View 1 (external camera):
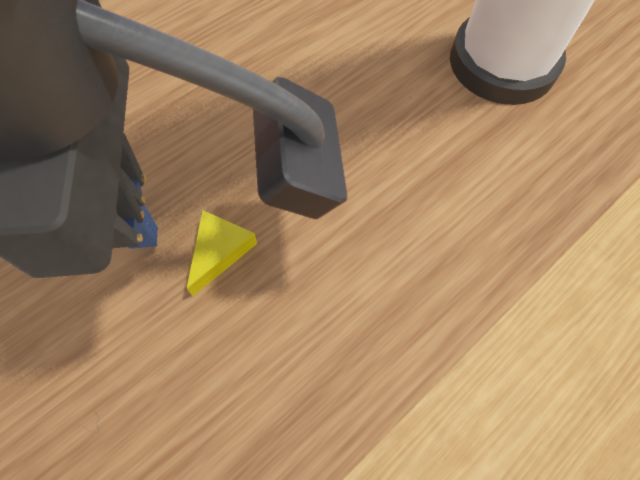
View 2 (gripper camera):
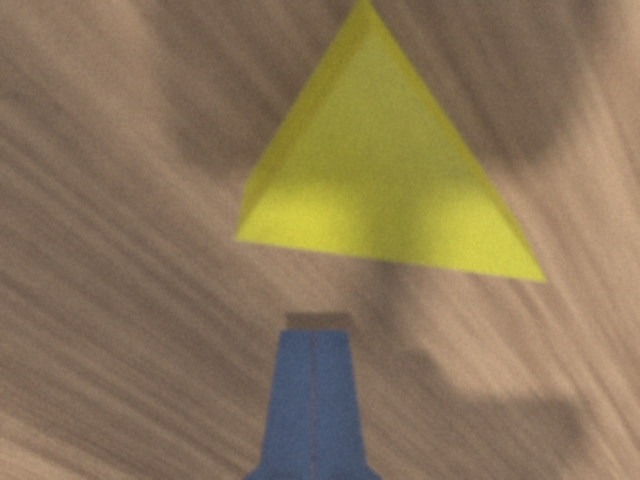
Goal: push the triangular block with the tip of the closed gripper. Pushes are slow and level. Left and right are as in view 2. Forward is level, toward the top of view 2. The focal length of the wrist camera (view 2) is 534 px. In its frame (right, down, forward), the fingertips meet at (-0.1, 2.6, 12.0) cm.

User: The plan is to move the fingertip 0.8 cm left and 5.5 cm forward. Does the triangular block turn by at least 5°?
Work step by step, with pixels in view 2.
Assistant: The push goes from (313, 356) to (263, 138).
In view 2, it goes mostly up.
The center of mass is at (384, 170).
The push's line passes left of the center of mass.
Pushing up, left of the center of mass, turns it clockwise.
Answer: Yes
